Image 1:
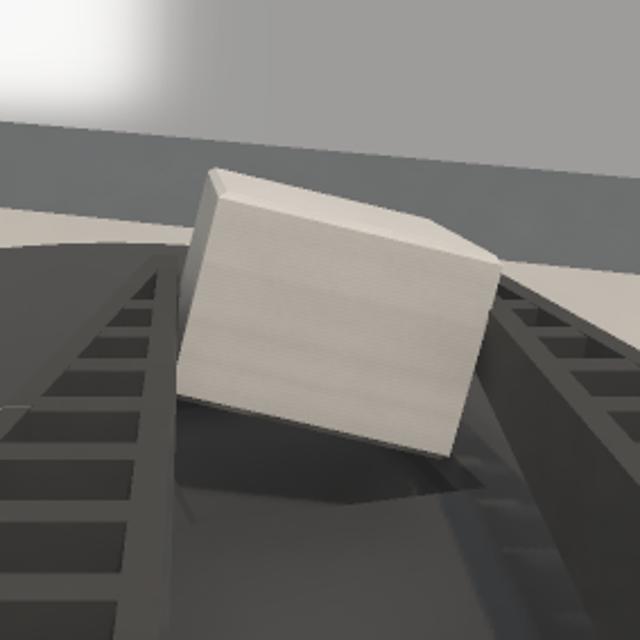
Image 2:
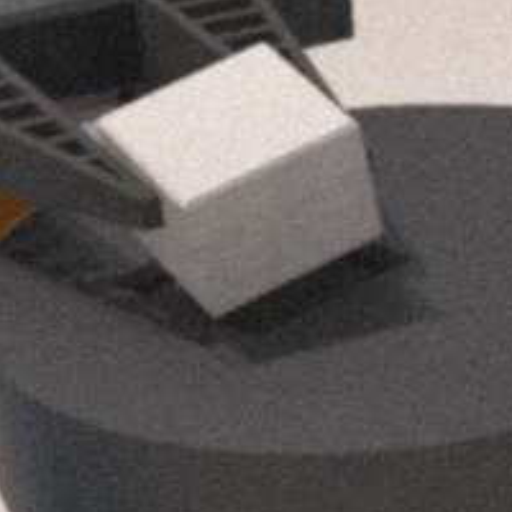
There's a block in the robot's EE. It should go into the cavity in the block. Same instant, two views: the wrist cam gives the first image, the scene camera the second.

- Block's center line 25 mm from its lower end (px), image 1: [339, 208]
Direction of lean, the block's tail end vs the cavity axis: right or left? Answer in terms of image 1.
Right
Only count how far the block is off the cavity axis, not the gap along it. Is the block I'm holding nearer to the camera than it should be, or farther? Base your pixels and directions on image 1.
It's nearer than it should be.
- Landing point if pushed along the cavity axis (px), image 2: [258, 267]
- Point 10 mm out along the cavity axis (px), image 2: [256, 218]
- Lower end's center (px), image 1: [292, 388]
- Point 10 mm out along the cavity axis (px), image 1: [291, 362]
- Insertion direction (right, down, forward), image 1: [-0.05, 0.96, 0.27]
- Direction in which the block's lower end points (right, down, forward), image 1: [-0.24, 0.97, 0.11]
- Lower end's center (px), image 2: [254, 234]
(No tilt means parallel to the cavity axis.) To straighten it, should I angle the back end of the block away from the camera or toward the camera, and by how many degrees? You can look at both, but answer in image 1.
Toward the camera, 10 degrees
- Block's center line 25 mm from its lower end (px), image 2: [225, 121]
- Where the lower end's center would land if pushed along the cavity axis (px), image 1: [288, 433]
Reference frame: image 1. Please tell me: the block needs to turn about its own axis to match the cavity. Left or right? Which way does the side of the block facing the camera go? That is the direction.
Right
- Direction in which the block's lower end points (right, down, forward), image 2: [0.11, 0.78, 0.62]
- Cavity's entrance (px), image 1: [285, 429]
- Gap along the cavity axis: 0.66 cm
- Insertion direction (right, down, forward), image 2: [0.04, 0.91, 0.42]
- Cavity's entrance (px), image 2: [262, 269]
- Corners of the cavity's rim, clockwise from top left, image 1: [132, 386], [347, 367], [464, 480], [202, 513]
